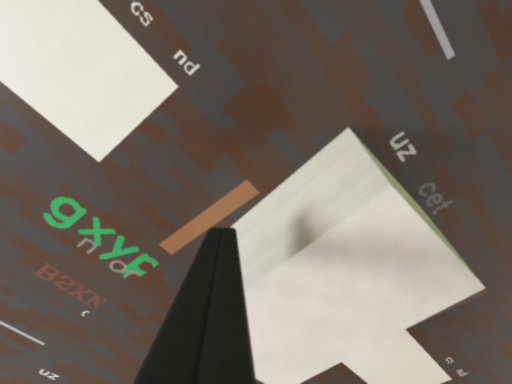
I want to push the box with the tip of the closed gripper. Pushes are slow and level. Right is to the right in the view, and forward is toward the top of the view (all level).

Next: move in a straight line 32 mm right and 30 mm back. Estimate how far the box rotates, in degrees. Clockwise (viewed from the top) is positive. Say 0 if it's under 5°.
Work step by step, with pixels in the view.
The push goes from [222, 230] to [294, 280].
In the view, it goes mostly right.
The center of mass is at [313, 268]. Projected to the push's height, it's at [320, 302].
The push's line passes through the center of mass.
Pushing right, through the center of mass, slides it with almost no turn.
Answer: 0

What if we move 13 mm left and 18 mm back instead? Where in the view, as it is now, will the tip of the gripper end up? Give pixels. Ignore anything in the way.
[196, 263]

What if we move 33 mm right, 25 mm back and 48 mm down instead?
[286, 213]
